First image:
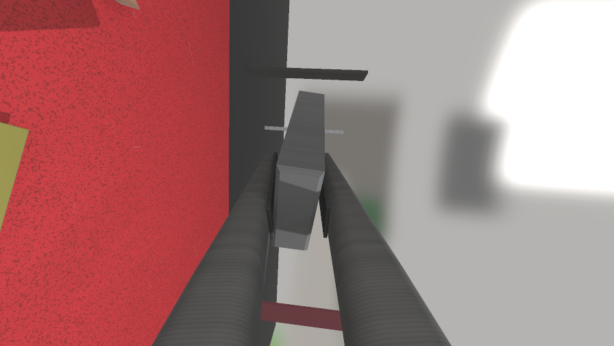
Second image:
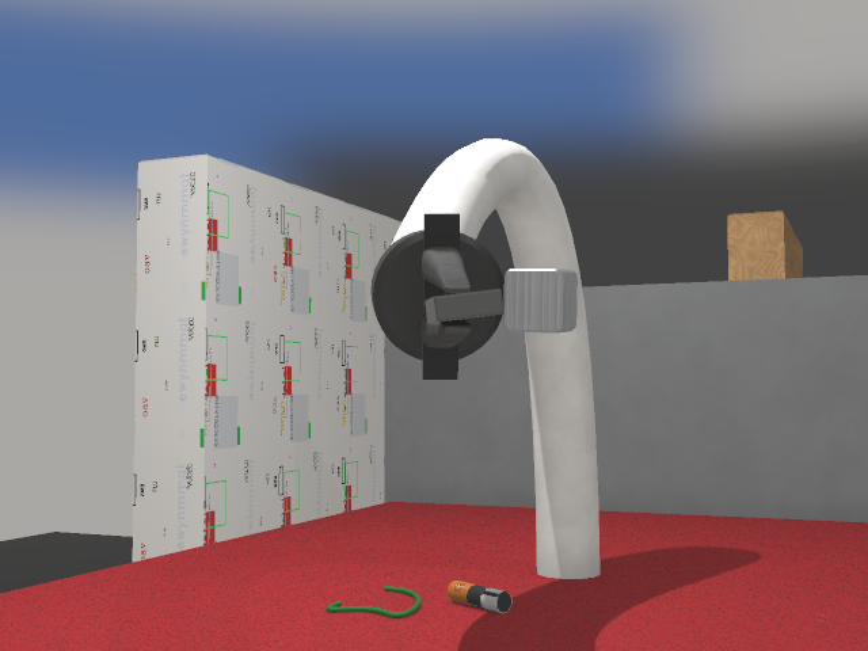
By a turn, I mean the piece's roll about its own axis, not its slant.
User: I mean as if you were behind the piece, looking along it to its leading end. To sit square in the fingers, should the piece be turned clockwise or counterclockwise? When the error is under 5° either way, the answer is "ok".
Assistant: Counterclockwise

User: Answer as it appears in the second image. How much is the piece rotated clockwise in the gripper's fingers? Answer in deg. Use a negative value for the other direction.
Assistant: -7

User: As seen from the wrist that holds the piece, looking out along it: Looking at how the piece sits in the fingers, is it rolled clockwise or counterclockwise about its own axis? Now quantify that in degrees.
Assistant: 7° clockwise
